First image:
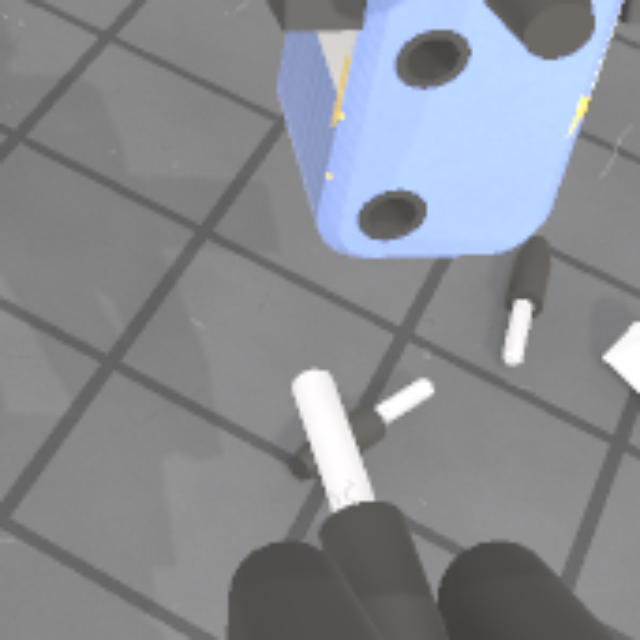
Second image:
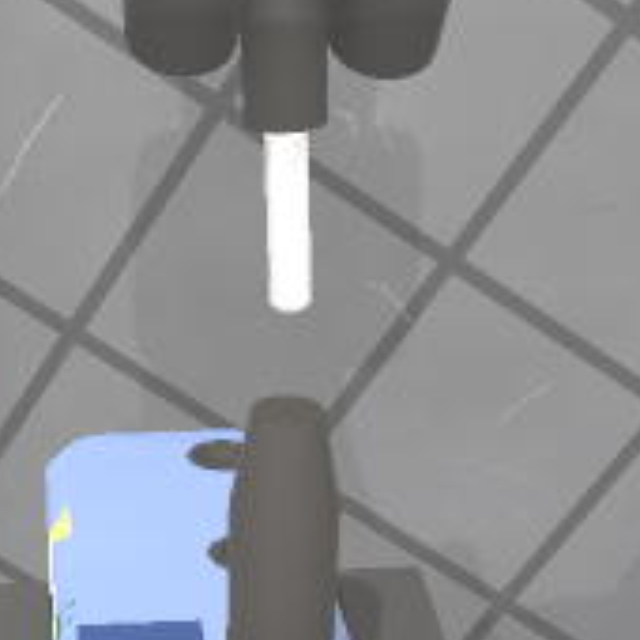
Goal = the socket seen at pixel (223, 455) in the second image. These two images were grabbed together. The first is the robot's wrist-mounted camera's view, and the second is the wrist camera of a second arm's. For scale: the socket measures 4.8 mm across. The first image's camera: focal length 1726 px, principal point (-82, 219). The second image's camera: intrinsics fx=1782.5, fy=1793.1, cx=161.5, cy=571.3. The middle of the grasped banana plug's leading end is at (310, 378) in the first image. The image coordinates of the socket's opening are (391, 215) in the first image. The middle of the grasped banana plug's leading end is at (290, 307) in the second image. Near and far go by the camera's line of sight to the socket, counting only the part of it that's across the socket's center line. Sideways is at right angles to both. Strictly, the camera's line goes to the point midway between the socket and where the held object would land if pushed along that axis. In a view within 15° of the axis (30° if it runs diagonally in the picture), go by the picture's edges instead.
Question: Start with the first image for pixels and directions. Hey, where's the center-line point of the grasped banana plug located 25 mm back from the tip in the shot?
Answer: (383, 592)

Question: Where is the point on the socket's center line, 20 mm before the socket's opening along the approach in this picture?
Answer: (444, 369)

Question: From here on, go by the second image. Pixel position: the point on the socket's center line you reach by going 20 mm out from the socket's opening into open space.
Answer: (226, 247)

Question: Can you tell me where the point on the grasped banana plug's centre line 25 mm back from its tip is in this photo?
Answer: (283, 44)

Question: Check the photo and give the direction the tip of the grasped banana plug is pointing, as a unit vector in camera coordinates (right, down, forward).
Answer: [0.06, 0.87, 0.49]

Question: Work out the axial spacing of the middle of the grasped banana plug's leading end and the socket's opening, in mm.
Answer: 10 mm

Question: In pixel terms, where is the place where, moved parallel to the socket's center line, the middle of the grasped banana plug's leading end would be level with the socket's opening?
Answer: (287, 398)

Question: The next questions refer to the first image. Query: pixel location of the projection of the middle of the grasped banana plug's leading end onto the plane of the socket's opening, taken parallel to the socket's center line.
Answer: (292, 308)

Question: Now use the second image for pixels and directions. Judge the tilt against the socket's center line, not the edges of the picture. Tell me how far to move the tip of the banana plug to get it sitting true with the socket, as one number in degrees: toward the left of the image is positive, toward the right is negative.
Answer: 3°

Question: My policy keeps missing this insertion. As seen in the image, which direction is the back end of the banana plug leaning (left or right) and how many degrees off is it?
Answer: Left, 3 degrees

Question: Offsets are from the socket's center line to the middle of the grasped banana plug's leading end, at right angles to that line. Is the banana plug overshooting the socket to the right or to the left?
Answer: right

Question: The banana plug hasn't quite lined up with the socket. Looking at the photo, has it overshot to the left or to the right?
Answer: It has overshot to the right.

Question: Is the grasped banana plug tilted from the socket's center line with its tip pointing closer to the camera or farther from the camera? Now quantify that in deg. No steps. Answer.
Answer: Farther, 1 deg

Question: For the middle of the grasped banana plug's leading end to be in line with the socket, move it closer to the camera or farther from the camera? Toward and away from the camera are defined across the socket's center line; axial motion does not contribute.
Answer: Closer

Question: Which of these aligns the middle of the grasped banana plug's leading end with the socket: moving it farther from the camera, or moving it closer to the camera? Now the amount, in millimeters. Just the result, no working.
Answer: Closer, 14 mm
